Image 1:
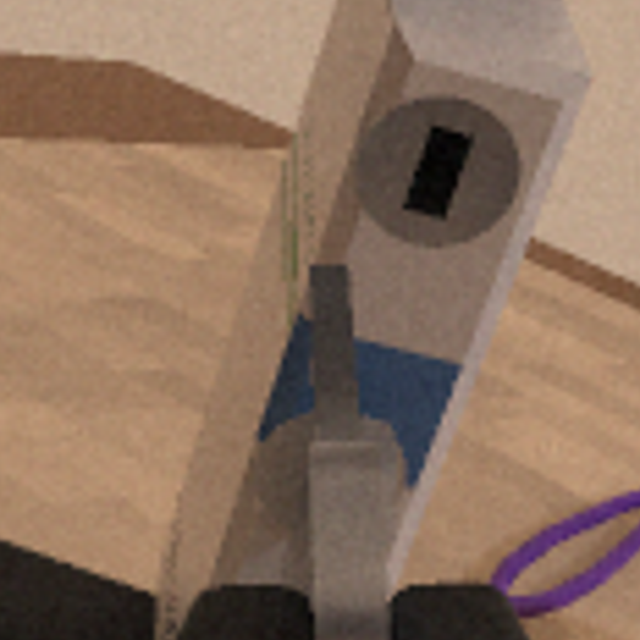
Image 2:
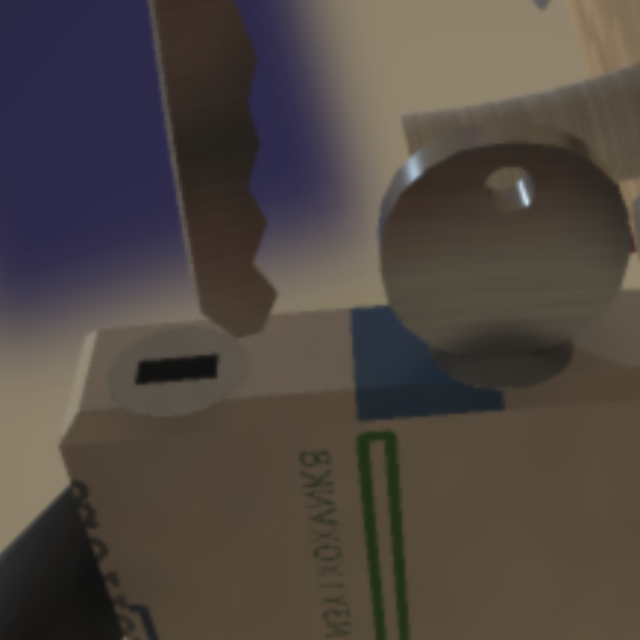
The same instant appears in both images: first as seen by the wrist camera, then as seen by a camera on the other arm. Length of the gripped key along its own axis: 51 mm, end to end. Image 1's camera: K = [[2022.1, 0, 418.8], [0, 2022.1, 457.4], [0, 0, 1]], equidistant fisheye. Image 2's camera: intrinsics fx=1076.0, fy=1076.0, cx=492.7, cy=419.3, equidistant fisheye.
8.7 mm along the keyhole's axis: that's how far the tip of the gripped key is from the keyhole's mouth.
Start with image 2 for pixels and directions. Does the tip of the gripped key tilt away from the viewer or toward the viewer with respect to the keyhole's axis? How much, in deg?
0°
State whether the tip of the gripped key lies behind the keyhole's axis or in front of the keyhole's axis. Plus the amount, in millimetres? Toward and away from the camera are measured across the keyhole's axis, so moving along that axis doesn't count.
7.8 mm in front
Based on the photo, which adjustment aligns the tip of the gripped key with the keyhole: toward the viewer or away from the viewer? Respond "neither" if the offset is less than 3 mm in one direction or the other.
away
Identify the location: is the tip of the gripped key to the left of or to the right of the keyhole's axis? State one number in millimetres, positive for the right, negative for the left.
6.1
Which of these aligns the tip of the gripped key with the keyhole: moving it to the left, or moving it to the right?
left
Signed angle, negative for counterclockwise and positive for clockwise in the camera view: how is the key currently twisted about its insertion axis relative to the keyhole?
-18°
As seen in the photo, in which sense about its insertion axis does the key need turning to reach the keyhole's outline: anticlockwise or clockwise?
clockwise
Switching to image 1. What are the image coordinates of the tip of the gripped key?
(328, 287)
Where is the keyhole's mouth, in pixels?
(437, 172)
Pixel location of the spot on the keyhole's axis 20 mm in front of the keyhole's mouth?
(459, 296)
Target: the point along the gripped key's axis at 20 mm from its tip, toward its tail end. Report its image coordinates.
(336, 431)
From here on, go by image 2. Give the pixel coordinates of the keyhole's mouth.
(177, 369)
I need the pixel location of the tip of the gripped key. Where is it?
(244, 325)
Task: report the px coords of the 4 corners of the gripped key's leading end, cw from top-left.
(227, 319), (252, 313), (261, 332), (236, 338)
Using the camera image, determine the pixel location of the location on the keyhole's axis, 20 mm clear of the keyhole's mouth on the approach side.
(137, 163)
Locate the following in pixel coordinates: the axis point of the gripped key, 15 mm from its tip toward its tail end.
(219, 149)
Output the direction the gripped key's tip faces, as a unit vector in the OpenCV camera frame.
[-0.02, 0.76, 0.65]
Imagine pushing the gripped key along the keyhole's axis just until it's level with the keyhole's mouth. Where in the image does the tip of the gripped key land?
(258, 412)
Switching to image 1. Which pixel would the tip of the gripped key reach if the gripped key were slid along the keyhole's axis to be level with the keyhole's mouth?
(325, 234)
